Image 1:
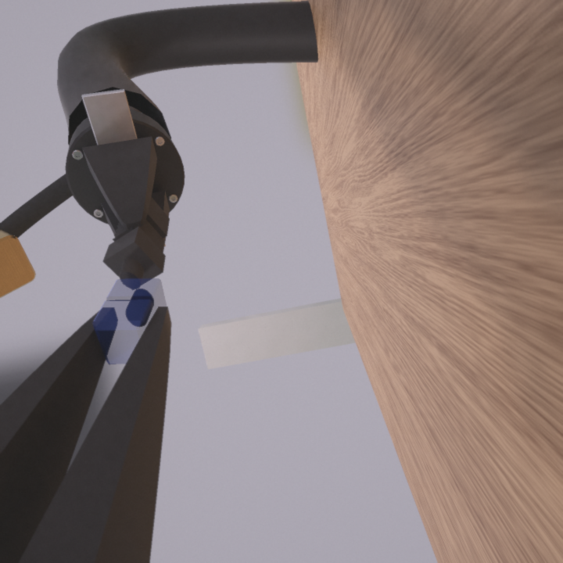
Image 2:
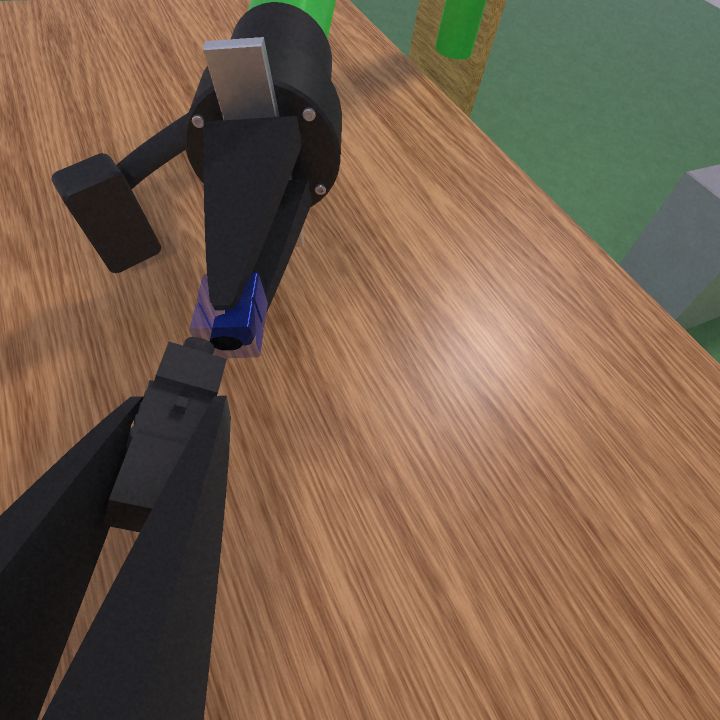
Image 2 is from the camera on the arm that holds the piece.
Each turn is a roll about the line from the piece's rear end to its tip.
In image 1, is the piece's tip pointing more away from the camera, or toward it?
Toward

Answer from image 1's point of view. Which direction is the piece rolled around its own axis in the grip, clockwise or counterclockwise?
Counterclockwise

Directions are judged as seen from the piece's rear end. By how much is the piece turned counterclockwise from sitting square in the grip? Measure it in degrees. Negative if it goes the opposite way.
-25
